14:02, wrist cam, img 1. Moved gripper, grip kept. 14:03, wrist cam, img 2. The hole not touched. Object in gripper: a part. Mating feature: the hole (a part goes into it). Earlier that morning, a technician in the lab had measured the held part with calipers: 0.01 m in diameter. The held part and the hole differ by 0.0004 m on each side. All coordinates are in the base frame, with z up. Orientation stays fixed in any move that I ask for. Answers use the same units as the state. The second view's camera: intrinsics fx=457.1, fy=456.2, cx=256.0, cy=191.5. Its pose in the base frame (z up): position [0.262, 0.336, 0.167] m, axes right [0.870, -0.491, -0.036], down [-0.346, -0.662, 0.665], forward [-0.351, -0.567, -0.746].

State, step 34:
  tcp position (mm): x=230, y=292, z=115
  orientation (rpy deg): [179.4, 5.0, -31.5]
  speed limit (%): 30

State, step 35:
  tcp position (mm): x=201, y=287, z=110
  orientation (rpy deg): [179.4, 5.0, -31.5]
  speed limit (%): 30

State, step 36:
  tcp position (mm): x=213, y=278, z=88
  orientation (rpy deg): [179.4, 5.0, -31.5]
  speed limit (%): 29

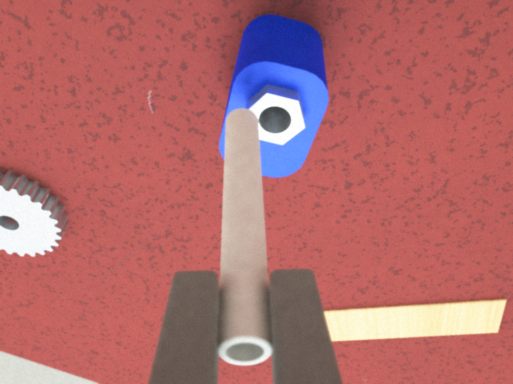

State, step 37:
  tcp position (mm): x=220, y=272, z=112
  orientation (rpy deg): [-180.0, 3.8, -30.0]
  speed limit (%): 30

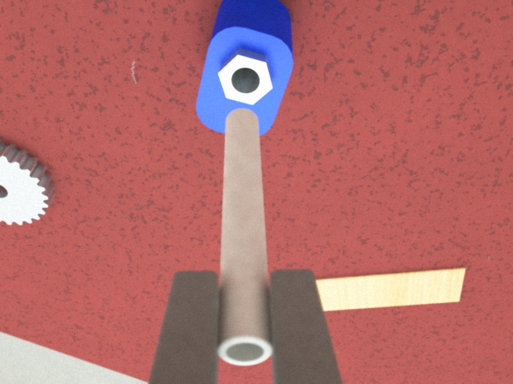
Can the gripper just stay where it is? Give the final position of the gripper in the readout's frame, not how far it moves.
x=220, y=272, z=112
